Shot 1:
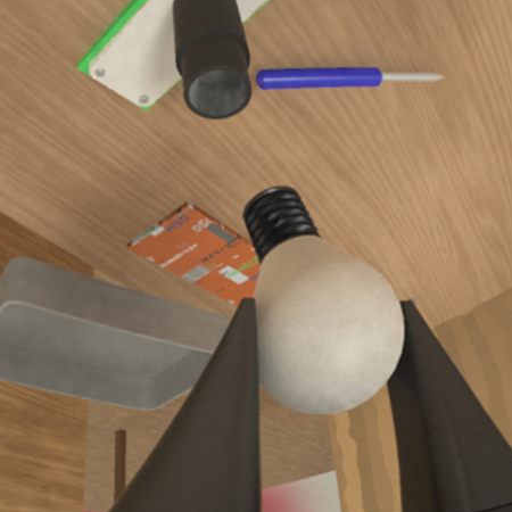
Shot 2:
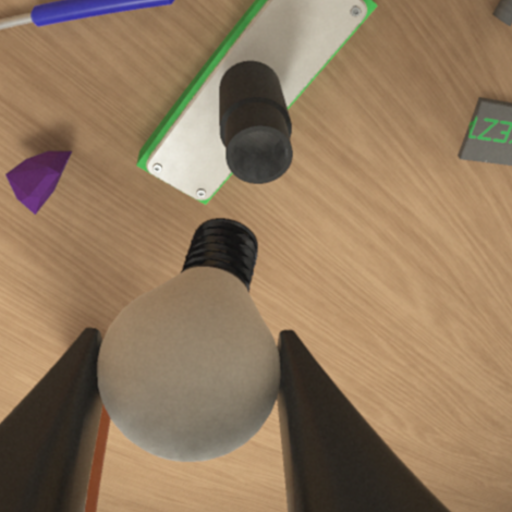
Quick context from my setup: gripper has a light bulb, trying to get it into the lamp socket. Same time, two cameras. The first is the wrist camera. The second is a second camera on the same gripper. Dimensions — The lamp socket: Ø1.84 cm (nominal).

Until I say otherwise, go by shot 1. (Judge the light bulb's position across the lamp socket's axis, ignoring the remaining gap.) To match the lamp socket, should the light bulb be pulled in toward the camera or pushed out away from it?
Pulled in
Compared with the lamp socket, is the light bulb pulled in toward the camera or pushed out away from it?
Pushed out
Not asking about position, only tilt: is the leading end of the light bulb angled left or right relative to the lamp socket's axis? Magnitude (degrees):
Left, 13 degrees
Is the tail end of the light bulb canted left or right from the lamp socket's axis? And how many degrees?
Right, 13 degrees
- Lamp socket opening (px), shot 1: x=217, y=93
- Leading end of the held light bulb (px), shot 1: x=270, y=206
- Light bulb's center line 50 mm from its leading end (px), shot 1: x=341, y=378
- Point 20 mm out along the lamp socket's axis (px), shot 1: x=223, y=137
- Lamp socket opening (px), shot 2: x=259, y=156
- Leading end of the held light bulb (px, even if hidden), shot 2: x=226, y=241
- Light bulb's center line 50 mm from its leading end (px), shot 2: x=174, y=422
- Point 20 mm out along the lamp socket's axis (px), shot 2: x=264, y=191
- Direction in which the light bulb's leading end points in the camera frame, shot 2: [0.21, -0.62, 0.76]
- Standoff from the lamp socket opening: 43.5 mm
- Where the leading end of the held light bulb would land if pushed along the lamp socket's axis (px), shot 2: x=224, y=152
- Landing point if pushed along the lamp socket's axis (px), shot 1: x=251, y=99
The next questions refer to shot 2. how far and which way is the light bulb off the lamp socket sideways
11.2 mm left
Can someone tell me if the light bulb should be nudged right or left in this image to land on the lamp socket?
It should be nudged right.
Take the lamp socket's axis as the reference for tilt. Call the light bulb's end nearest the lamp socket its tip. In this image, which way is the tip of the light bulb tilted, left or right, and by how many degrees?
Right, 12 degrees
